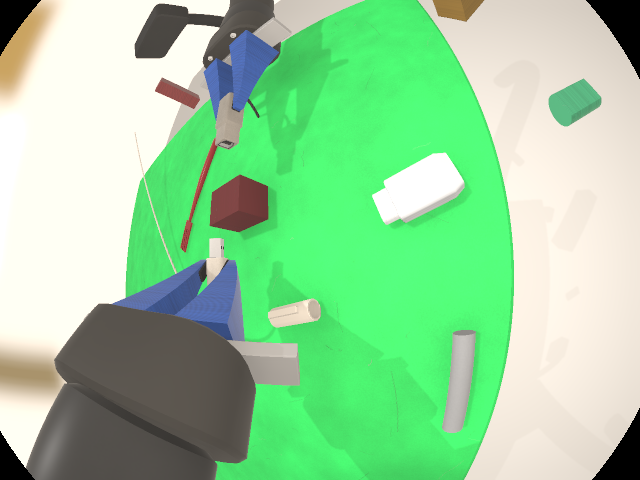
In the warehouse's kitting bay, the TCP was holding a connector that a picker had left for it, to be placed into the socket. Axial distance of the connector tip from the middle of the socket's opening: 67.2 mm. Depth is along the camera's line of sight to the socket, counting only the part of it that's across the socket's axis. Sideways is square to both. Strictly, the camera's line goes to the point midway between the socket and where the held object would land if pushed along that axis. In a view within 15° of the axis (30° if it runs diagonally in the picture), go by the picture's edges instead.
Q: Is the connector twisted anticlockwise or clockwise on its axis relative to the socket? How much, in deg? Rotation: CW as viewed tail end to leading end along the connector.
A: Unclear from this view: probably between 47° clockwise and 10° clockwise. I'd look again from closer, or from another side.

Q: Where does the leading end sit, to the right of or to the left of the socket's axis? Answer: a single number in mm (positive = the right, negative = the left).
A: -3.1

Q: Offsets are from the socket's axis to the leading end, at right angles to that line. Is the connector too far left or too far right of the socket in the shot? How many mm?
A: Left, 3.1 mm

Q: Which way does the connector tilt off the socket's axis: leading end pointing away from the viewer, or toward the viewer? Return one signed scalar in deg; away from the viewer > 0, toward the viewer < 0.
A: 0

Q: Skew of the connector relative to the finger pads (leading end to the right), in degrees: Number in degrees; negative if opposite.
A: -2

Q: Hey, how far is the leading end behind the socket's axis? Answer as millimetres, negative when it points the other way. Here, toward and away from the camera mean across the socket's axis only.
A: -1.7

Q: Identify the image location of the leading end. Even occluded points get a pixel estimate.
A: (217,238)

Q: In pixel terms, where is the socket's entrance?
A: (226,144)

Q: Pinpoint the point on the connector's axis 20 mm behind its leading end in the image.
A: (217,270)

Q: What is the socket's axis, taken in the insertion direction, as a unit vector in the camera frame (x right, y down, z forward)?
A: [-0.05, -1.00, 0.08]

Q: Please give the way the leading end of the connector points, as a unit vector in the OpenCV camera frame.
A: [-0.05, -1.00, 0.08]

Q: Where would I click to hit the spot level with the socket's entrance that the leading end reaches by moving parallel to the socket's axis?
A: (222,142)

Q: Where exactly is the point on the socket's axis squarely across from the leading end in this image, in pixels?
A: (221,239)
